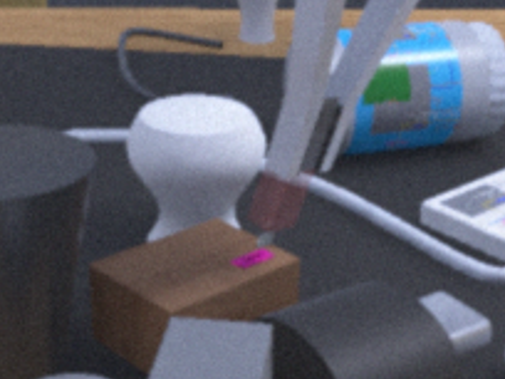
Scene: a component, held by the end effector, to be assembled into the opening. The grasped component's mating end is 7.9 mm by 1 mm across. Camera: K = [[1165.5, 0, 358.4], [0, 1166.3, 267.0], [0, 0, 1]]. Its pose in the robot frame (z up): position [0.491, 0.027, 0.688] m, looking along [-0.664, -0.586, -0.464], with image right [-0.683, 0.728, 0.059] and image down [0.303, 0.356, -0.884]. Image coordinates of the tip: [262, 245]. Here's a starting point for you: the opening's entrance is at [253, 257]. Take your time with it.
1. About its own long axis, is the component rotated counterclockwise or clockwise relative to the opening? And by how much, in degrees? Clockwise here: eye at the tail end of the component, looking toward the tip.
Unclear from this view: somewhere between 35 degrees clockwise and 17 degrees counterclockwise. A closer look or another angle would help.
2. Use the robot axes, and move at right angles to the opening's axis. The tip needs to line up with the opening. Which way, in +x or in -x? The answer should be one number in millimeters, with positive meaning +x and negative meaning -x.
-2
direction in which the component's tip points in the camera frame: [-0.34, 0.85, 0.40]
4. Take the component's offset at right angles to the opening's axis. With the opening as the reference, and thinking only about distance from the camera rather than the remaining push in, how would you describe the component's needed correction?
Further from the camera
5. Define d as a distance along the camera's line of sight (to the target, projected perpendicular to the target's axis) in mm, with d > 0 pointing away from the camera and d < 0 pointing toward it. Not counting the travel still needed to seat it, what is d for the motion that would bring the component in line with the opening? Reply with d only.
7
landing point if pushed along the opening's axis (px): [261, 265]
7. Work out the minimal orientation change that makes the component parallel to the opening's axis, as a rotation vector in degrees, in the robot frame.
[11, 13, 0]
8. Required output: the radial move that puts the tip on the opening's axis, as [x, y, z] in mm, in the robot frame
[-2.2, -6.9, 0.0]
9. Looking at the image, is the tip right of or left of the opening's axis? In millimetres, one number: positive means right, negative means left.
3
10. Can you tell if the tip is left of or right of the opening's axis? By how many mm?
3 mm right
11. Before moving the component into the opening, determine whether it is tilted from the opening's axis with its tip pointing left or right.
left
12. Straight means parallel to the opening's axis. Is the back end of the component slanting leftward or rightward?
It slants rightward.
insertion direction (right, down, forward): [-0.06, 0.88, 0.46]
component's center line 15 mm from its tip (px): [275, 208]
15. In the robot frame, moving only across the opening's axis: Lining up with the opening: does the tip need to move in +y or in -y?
-y
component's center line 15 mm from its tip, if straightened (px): [262, 207]
